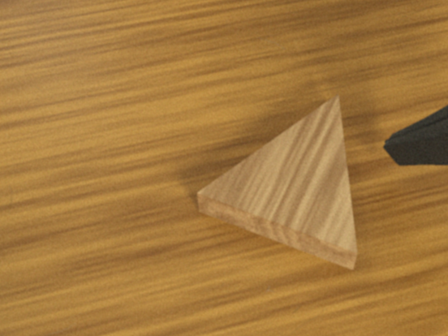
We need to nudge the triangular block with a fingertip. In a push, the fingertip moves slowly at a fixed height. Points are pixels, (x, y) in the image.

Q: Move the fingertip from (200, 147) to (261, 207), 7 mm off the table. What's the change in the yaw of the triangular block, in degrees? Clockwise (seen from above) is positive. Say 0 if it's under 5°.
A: -40
